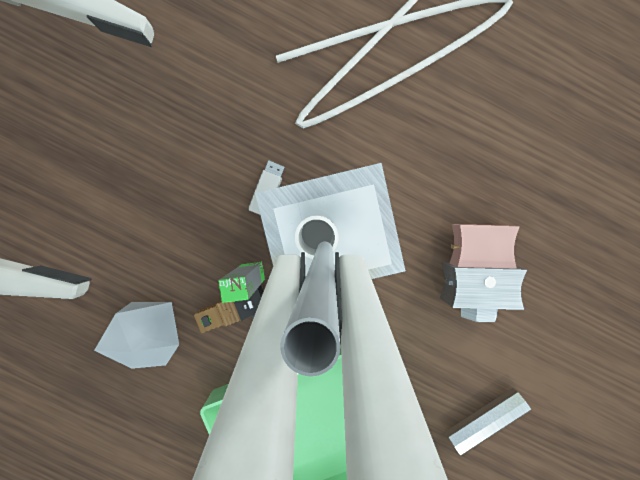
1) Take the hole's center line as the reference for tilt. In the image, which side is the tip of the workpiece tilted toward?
Right

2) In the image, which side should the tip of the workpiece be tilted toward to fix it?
Left

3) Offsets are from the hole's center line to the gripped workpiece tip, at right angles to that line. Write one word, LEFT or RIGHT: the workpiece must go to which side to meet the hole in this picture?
LEFT

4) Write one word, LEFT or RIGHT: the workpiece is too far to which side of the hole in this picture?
RIGHT

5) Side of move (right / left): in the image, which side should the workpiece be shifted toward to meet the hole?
Left

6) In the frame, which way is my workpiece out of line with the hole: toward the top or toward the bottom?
bottom

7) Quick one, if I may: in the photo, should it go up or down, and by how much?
Up, 5.2 mm

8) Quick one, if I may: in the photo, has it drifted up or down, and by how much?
Down, 5.2 mm
